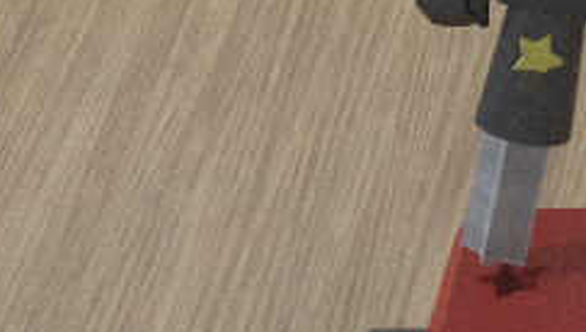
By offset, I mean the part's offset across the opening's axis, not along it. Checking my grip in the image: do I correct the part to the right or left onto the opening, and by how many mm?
Right, 2 mm

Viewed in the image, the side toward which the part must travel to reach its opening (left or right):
Right

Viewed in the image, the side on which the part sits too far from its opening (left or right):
Left

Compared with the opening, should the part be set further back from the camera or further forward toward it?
Further forward

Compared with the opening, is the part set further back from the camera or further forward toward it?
Further back

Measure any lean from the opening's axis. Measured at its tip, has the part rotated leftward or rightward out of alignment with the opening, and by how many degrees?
Leftward, 12°

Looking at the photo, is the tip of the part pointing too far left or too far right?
It's pointing too far left.
